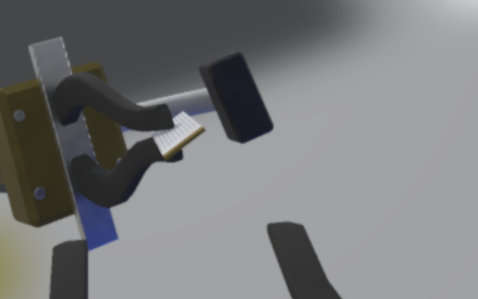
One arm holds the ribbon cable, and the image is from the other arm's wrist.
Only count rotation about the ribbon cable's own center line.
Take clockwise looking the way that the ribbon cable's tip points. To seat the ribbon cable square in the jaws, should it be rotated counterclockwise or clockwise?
counterclockwise
